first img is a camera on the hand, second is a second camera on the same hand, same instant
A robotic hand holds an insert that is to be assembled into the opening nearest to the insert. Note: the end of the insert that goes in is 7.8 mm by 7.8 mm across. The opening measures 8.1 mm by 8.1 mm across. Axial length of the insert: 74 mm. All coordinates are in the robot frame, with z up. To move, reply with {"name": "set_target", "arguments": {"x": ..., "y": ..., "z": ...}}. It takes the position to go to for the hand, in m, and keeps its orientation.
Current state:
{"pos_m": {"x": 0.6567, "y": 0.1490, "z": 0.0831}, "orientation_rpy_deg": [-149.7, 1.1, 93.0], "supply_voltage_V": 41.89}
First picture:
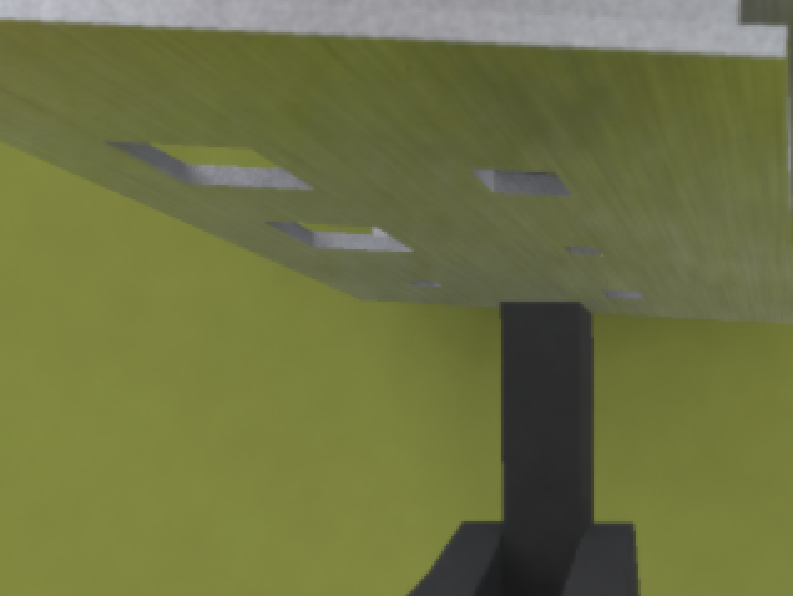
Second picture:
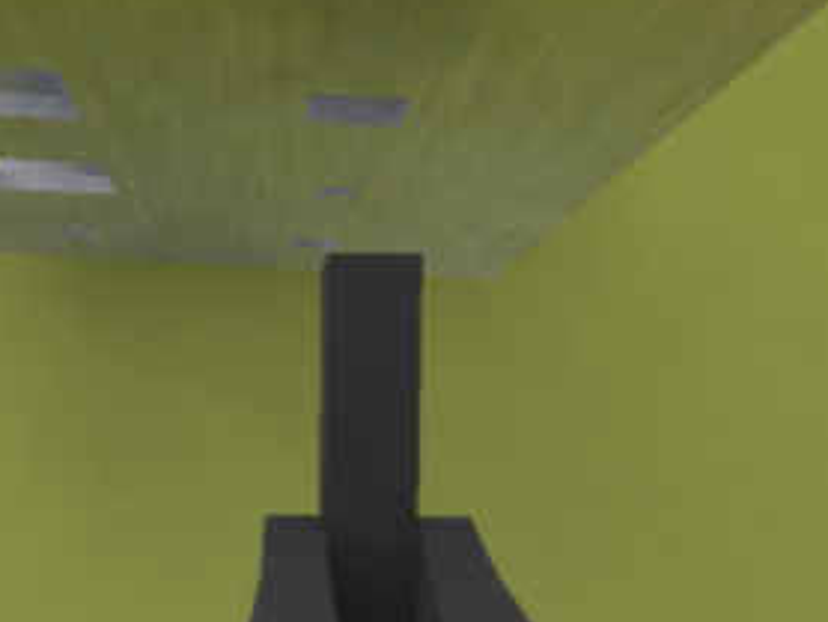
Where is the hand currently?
{"x": 0.6567, "y": 0.1490, "z": 0.0831}
